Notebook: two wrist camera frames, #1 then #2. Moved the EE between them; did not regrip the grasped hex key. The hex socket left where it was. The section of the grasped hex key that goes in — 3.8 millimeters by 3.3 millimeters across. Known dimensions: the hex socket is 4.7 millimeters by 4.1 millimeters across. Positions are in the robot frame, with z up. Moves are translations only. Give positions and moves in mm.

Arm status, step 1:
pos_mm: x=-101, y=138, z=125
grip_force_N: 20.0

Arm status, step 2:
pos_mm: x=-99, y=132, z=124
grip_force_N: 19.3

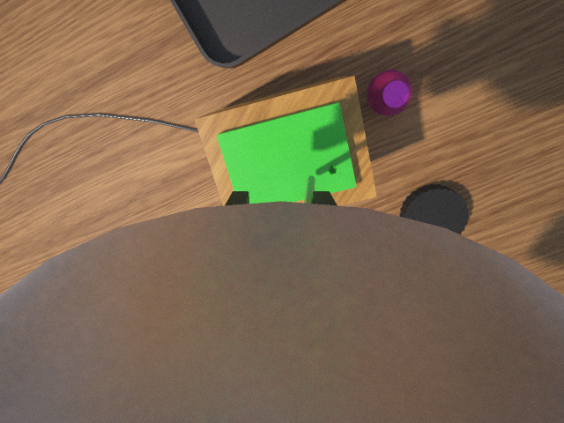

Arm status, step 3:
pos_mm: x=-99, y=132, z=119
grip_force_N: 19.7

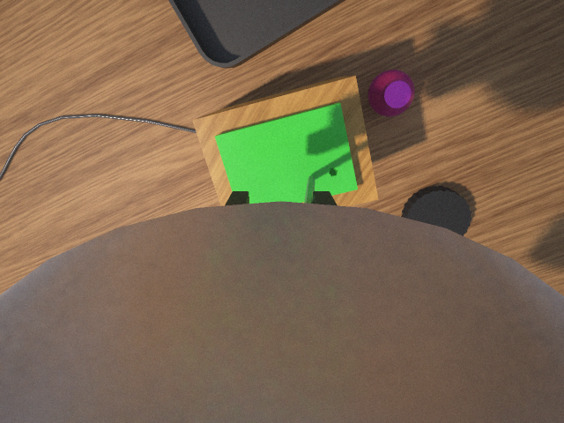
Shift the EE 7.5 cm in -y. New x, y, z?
x=-99, y=57, z=119
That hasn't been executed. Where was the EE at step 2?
x=-99, y=132, z=124
